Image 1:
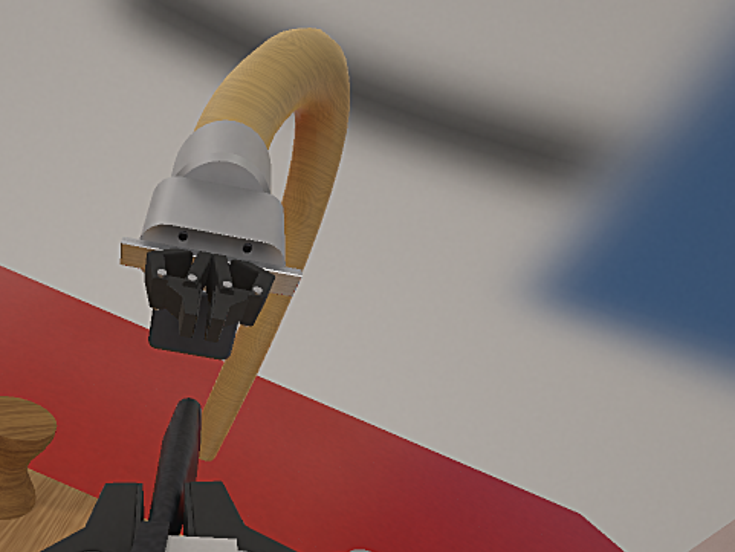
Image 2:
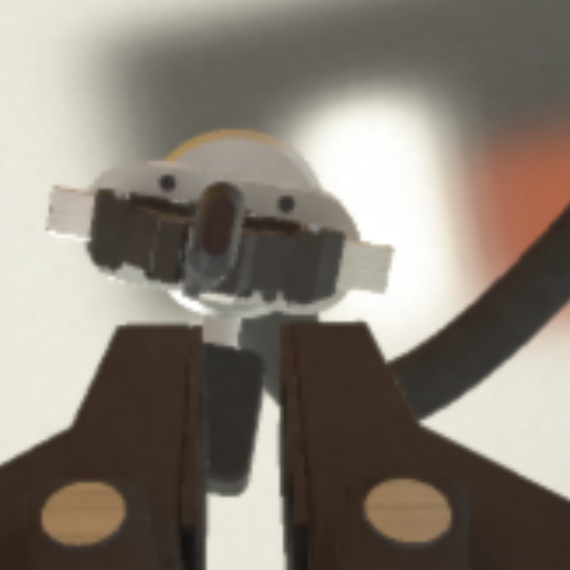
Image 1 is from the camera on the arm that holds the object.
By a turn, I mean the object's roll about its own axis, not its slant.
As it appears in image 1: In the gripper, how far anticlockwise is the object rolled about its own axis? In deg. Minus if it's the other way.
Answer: 0
